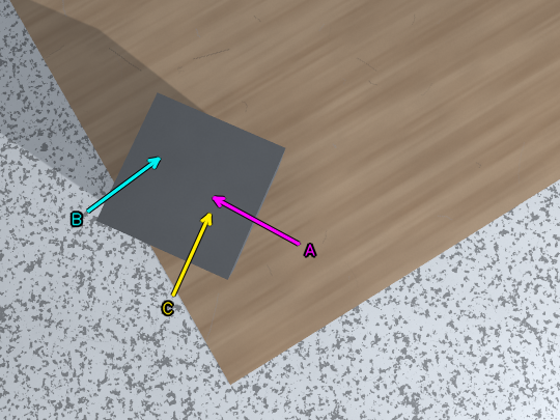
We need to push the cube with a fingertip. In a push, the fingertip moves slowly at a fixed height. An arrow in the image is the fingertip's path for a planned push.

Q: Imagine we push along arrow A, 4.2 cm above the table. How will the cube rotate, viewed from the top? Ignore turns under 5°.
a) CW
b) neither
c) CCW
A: b
